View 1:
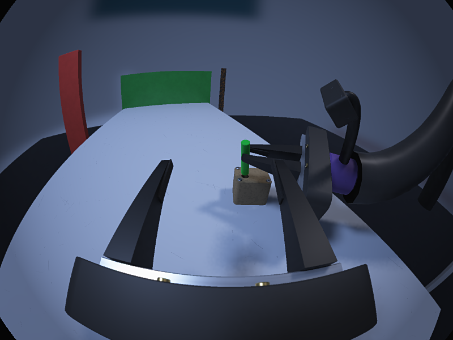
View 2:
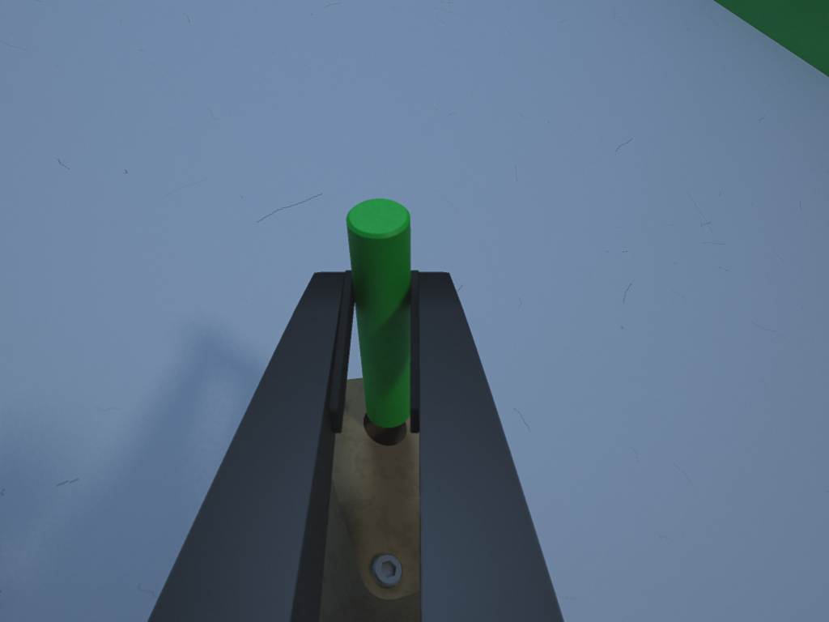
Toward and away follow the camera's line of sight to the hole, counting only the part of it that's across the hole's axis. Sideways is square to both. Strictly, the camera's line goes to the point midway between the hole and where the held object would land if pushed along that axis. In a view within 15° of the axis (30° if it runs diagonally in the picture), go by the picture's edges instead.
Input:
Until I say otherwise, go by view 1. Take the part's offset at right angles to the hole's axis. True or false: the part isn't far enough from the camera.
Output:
True
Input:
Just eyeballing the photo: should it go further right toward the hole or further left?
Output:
It should go further right.
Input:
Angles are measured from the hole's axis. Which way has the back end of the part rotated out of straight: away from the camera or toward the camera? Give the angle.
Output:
Toward the camera, 20°
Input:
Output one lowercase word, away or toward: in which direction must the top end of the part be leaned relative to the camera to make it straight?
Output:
away
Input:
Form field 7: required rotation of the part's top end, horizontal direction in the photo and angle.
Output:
Right, 4°
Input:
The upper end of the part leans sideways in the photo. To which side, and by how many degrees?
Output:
Left, 4°
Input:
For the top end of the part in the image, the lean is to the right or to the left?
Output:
left
